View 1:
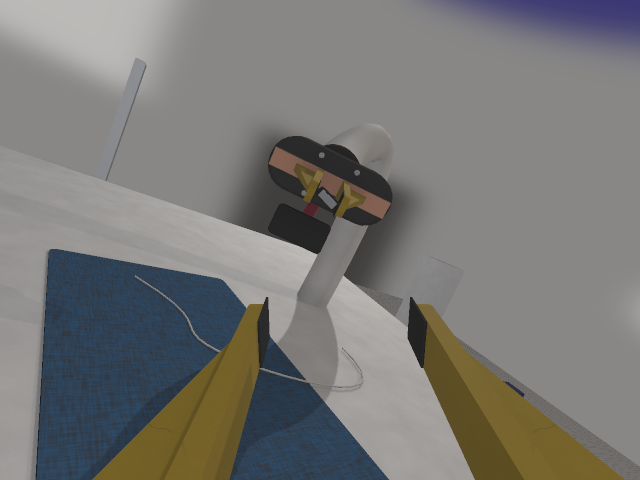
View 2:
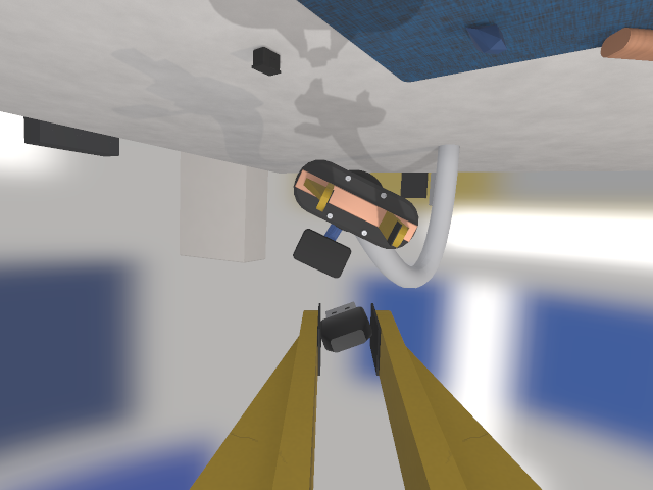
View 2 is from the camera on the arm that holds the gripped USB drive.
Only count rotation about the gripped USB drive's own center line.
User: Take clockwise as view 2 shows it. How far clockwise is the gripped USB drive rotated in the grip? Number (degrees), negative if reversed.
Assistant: -20

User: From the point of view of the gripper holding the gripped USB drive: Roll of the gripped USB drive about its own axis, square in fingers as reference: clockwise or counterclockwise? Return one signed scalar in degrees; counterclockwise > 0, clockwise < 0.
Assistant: 20

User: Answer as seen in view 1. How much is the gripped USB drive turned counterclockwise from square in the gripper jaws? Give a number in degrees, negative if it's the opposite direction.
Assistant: -20

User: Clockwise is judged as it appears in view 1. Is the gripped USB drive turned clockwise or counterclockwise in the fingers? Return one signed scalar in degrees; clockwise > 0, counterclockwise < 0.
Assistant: 20
